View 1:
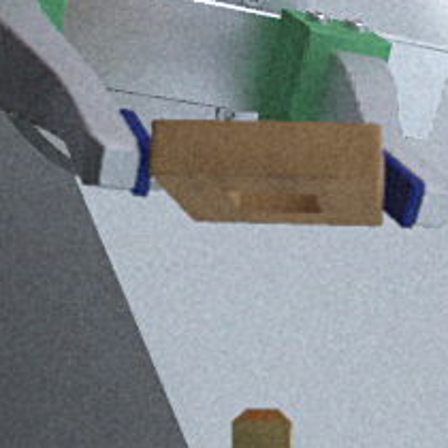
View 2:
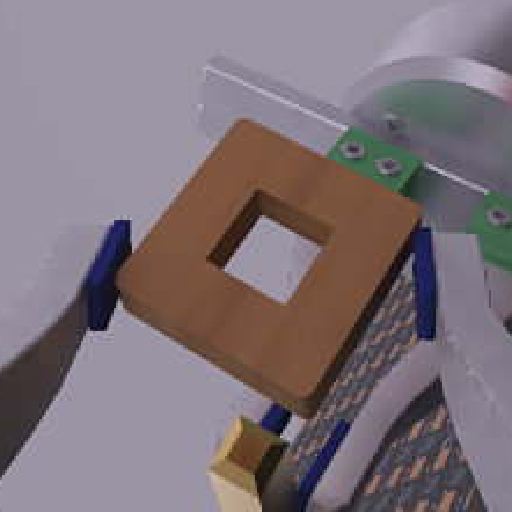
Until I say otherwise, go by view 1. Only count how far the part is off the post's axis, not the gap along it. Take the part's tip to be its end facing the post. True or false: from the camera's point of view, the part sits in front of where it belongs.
True
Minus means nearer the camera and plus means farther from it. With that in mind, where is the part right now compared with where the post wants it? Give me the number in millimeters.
-15 mm
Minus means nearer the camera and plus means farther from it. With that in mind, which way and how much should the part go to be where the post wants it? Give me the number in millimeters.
+15 mm
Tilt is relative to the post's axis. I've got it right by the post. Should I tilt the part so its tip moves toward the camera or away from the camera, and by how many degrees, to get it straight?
Tip toward the camera, 1.6°
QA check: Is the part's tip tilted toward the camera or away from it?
The tip is tilted 1.6° away from the camera.
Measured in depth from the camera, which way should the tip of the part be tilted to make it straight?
Toward the camera
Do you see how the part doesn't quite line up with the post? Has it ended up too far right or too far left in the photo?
It's ended up too far right.
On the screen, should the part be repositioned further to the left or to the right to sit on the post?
It should be repositioned further to the left.
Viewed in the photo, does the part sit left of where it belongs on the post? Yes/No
No
